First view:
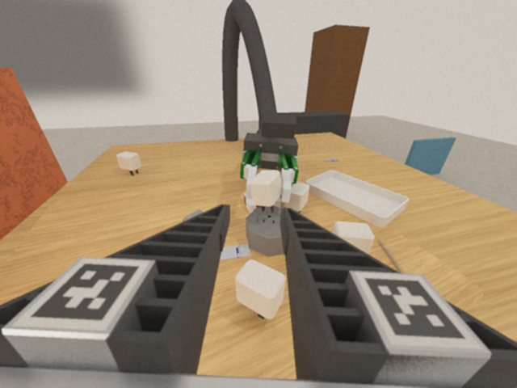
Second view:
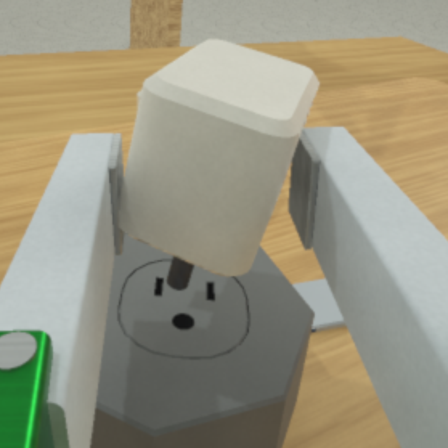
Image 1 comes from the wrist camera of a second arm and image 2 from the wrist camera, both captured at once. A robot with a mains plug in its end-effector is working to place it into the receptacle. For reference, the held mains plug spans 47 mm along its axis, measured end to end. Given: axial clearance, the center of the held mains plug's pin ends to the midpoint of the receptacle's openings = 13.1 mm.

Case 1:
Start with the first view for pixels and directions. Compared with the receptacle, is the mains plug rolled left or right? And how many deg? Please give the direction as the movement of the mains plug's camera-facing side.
18 deg left
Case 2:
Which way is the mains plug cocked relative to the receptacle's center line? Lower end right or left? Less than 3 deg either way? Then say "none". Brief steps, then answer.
Lower end at (269, 209)
30 mm back along its center line: (266, 188)
If it were straight, that would be at (270, 188)
The difference has a component of 4.0 px left
At about 0.82 px/mm, that's 4.0 / 0.82 = 4.9 mm
Its tail end leans asin(4.9 / 30) = 9° that way, so its lower end points right
So: right
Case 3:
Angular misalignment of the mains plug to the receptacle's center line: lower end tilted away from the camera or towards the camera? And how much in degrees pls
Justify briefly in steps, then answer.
If it were straight, the mains plug would be seen about 56° from end-on
It's seen about 58° from end-on
Its tail end leans 58 - 56 = 2° away from the camera, so its lower end points towards the camera
So: 2 deg towards
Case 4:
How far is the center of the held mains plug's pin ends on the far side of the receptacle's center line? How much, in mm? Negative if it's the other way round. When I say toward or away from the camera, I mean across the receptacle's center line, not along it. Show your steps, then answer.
The first view: lower end at (269, 209), receptacle at (268, 219)
The second view: lower end at (186, 268), receptacle at (184, 303)
Let g be the gap along the axis, d the offset away from the first view's camera, and s the offset to the right in the first view
s ≈ 0.5 mm
In the first view it looks 12.7 mm out along the axis: 0.8 g + 0.6 d = 12.7
In the second view it looks 7.4 mm out along the axis: 0.75 g - 0.66 d - 0.06 s = 7.4
Solving: g = 13.1 mm, d = 3.7 mm
So: 3.7
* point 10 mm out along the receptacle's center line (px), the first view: (269, 212)
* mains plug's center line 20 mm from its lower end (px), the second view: (207, 193)
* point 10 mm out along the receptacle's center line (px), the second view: (186, 269)
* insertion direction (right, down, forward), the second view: [-0.04, 0.91, 0.41]
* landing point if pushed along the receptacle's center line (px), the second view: (182, 314)
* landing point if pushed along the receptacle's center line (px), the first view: (269, 217)
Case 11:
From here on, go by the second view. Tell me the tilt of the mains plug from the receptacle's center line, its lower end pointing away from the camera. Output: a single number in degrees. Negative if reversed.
1
